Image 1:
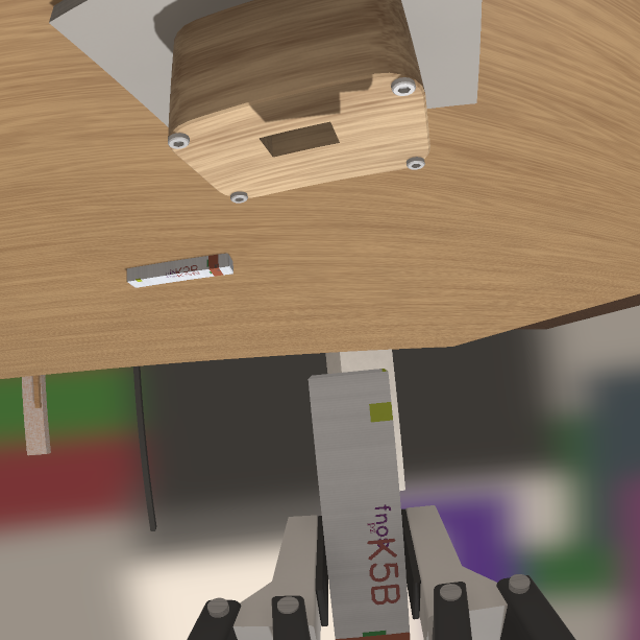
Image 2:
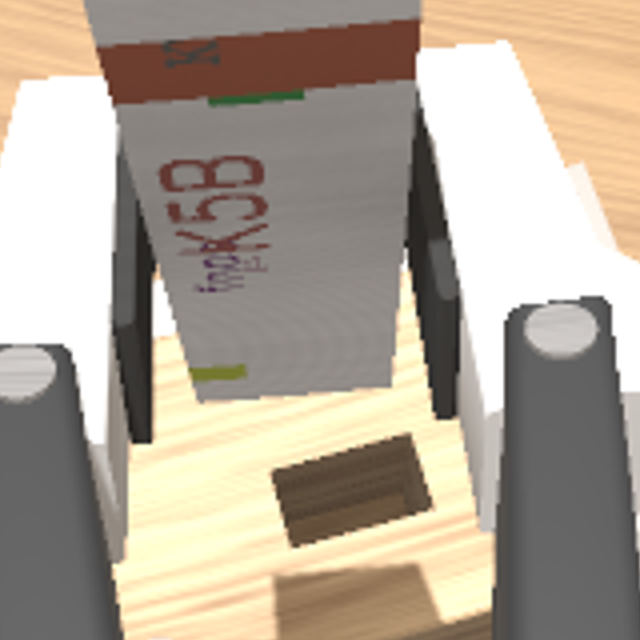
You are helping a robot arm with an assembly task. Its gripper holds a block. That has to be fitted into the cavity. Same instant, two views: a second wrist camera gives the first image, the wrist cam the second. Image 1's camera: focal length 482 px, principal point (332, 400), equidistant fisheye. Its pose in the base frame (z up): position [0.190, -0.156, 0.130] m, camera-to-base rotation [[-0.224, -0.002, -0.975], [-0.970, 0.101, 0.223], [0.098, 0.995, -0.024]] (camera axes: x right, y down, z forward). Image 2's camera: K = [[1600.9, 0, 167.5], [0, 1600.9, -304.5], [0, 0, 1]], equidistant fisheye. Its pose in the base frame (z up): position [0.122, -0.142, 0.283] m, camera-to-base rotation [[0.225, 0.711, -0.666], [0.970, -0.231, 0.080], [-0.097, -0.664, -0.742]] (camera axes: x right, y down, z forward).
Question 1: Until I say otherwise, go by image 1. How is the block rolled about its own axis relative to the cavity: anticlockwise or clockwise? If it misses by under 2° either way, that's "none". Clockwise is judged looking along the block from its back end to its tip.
clockwise
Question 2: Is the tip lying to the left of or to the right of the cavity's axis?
right
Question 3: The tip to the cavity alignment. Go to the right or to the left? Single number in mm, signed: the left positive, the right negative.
6.6
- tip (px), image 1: (347, 373)
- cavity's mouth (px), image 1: (300, 140)
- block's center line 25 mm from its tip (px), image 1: (357, 469)
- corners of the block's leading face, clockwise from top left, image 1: (311, 375), (384, 368), (381, 371), (314, 378)
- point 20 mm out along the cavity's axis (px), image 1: (305, 198)
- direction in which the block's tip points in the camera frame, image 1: [-0.10, -0.99, 0.02]
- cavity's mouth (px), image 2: (351, 490)
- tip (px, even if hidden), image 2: (291, 348)
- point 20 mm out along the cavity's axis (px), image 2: (352, 456)
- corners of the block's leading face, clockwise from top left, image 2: (202, 313), (374, 299), (382, 382), (206, 397)
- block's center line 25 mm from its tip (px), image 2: (283, 263)
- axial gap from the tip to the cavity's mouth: 69.9 mm
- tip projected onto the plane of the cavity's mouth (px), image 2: (305, 496)
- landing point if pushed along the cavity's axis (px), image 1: (322, 137)
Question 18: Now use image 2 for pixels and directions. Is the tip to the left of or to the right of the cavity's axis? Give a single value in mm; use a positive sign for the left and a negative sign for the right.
6.6
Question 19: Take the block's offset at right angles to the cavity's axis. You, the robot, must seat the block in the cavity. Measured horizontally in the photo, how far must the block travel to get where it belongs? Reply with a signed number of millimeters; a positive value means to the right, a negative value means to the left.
+6.6 mm
